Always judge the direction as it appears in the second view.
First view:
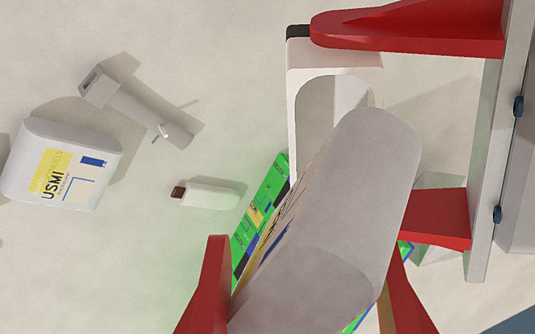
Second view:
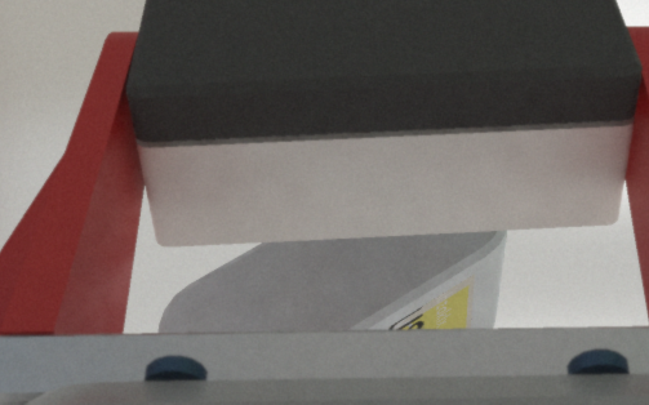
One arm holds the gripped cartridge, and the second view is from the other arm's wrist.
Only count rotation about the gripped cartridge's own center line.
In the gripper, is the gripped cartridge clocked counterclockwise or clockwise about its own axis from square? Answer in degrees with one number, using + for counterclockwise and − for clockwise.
27.7
